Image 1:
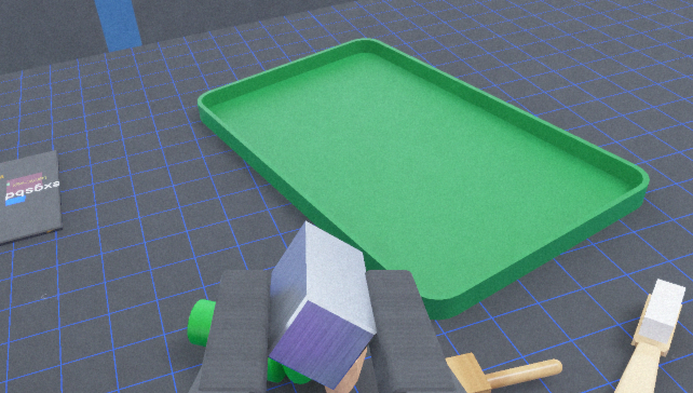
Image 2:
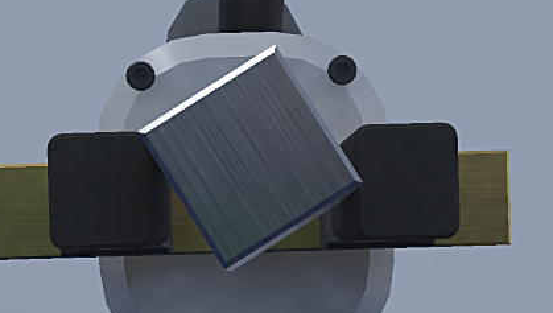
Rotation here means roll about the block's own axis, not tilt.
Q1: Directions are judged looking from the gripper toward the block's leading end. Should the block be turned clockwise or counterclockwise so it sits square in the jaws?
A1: counterclockwise
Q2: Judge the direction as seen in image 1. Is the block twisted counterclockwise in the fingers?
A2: no
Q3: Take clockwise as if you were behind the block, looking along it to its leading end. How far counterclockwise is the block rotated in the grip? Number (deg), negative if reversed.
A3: -30.6
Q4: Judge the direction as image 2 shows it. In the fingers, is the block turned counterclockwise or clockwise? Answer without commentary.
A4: counterclockwise
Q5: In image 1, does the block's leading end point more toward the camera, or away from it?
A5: away
